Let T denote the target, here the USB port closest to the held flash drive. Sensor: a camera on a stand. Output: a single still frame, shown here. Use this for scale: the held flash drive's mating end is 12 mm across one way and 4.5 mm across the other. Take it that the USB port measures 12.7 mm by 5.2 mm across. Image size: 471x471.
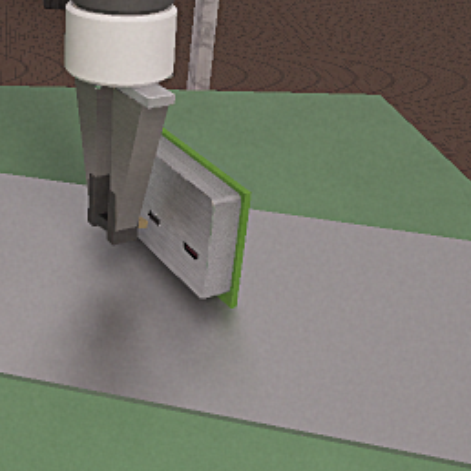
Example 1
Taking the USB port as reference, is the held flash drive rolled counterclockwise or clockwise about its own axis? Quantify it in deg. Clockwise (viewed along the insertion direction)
Hard to tell from this view: probably between 10.0° clockwise and 32.0° counterclockwise. I'd look again from closer, or from another side.

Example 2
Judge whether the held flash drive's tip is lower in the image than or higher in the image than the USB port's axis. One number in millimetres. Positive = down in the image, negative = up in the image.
0.0

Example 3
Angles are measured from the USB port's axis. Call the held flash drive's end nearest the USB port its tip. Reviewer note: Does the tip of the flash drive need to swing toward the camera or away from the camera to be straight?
The tip needs to swing 15.6° toward the camera.

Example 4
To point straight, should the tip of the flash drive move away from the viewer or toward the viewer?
toward

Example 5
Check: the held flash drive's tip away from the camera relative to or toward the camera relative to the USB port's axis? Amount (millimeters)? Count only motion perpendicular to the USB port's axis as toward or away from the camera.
Can't tell exactly from this view: probably between 7.0 mm toward and 3.0 mm away. I'd look again from closer, or from another side.

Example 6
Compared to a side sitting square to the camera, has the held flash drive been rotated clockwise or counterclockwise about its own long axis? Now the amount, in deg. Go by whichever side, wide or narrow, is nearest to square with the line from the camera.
Can't tell exactly from this view: somewhere between 47.0° clockwise and 5.0° clockwise. I'd look again from closer, or from another side.
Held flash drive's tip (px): (141, 220)
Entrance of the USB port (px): (153, 217)
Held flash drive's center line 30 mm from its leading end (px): (104, 223)
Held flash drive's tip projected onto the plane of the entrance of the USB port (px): (154, 217)
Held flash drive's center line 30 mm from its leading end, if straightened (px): (97, 229)
